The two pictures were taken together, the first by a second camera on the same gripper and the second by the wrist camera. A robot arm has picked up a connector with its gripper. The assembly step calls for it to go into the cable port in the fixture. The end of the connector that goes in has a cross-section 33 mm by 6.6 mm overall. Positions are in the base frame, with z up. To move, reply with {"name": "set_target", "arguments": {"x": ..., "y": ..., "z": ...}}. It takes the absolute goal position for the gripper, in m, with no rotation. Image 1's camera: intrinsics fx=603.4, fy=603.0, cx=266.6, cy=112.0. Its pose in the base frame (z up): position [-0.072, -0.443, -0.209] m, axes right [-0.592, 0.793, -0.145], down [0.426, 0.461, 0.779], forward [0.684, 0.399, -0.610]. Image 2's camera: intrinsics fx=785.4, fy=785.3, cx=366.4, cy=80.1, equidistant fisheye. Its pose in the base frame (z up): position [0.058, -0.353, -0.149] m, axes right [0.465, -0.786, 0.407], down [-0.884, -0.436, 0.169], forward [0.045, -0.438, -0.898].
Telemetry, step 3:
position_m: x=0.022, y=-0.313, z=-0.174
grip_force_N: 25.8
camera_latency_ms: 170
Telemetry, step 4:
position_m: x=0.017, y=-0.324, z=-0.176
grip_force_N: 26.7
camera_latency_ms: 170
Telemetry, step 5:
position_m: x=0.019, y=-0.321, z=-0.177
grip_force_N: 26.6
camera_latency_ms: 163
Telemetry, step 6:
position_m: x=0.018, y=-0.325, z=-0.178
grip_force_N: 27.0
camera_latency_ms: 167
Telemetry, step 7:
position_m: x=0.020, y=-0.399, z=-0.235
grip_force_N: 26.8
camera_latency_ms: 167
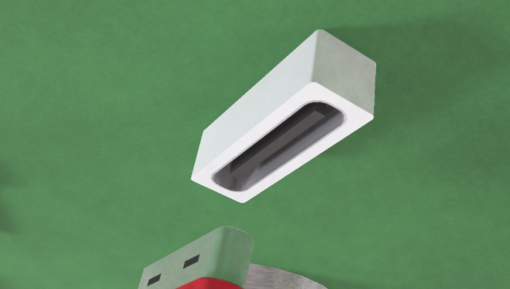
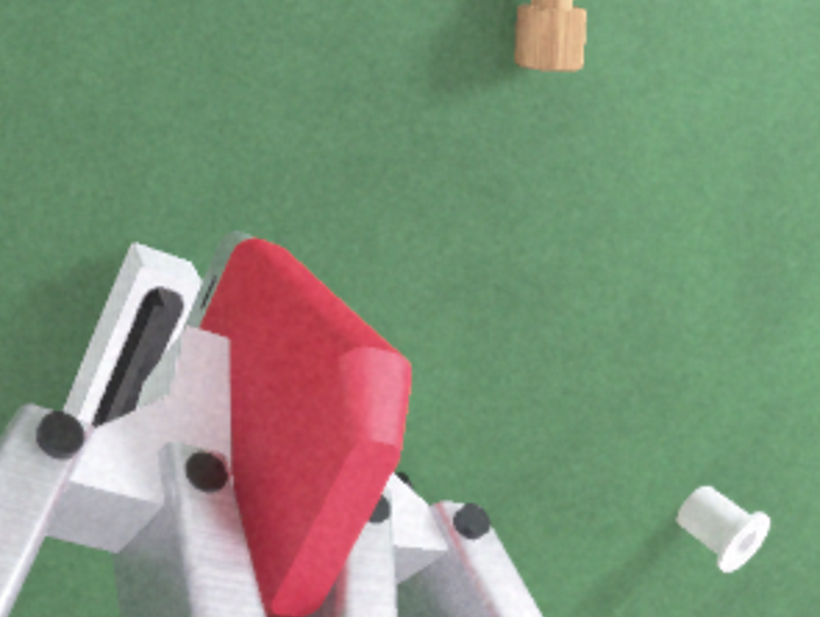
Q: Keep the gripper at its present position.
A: {"name": "set_target", "arguments": {"x": 0.020, "y": -0.399, "z": -0.235}}
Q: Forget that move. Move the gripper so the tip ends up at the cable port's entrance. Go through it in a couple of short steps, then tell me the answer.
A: Now at x=0.020, y=-0.399, z=-0.235
Move by x=-0.018, y=0.001, z=-0.015
x: 0.020 - 0.018 = 0.002
y: -0.399 + 0.001 = -0.398
z: -0.235 - 0.015 = -0.250
Answer: {"name": "set_target", "arguments": {"x": 0.002, "y": -0.398, "z": -0.250}}
